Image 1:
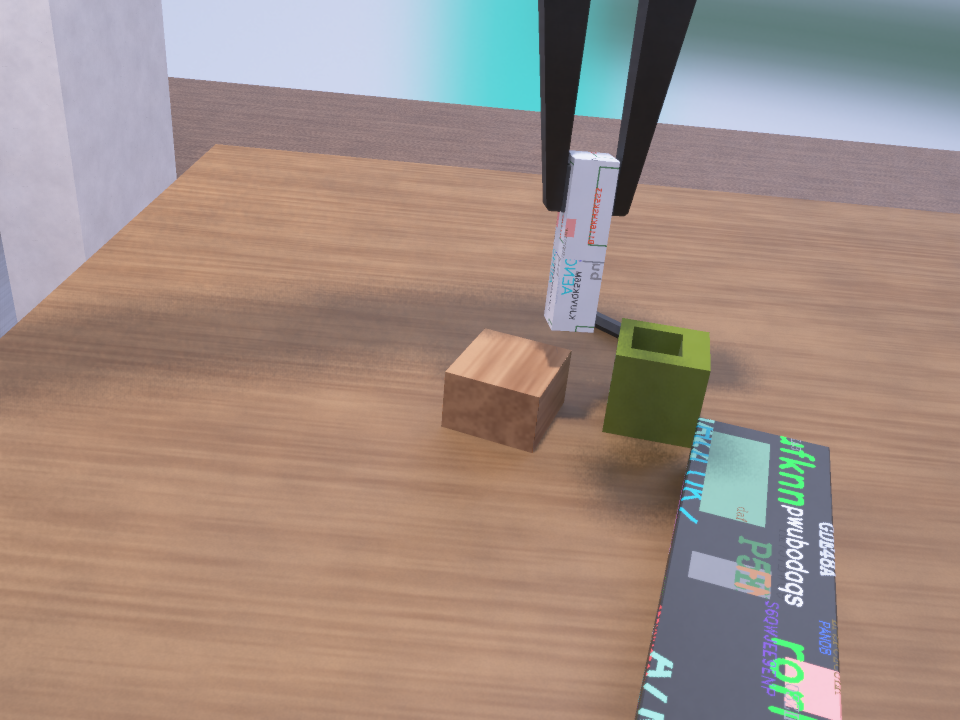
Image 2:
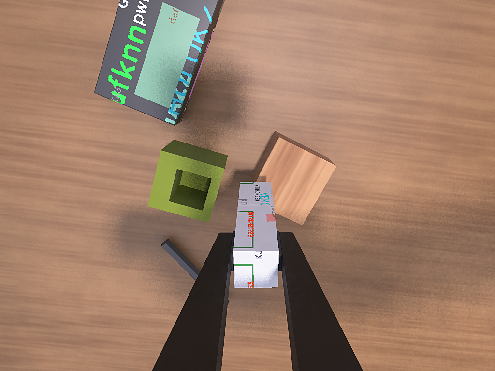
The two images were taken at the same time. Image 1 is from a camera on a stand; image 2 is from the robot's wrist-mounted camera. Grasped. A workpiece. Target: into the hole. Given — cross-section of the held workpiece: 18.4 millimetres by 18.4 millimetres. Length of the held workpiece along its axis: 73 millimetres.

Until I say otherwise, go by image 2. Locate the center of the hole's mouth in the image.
[190, 190]
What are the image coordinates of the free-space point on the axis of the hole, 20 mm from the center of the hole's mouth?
[184, 200]
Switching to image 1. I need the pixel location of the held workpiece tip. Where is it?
[568, 324]
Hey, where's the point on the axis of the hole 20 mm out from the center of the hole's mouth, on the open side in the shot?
[665, 300]
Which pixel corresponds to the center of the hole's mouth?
[657, 341]
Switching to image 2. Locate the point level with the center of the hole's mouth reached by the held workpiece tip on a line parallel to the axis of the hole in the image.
[255, 192]
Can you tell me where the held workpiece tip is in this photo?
[255, 195]
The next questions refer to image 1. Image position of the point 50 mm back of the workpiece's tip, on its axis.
[584, 212]
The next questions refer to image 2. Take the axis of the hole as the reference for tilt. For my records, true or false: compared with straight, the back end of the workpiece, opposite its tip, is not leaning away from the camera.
False
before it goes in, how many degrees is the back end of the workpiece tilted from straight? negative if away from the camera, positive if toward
-7°
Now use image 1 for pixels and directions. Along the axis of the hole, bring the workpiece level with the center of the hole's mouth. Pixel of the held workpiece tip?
[566, 336]
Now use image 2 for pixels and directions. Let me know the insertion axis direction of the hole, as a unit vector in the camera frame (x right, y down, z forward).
[-0.01, -0.28, 0.96]
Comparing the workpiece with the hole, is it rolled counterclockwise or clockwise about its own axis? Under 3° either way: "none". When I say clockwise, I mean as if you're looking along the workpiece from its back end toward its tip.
counterclockwise
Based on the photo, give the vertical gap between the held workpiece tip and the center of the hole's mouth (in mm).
5.8 mm
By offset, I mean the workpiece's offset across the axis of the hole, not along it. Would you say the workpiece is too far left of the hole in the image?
No
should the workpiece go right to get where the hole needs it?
no
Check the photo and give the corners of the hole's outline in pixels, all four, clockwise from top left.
[176, 168], [211, 178], [202, 210], [168, 201]
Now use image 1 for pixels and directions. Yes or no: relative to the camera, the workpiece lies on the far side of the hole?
No
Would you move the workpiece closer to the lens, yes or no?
No
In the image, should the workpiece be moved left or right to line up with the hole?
Right
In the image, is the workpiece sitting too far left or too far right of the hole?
Left
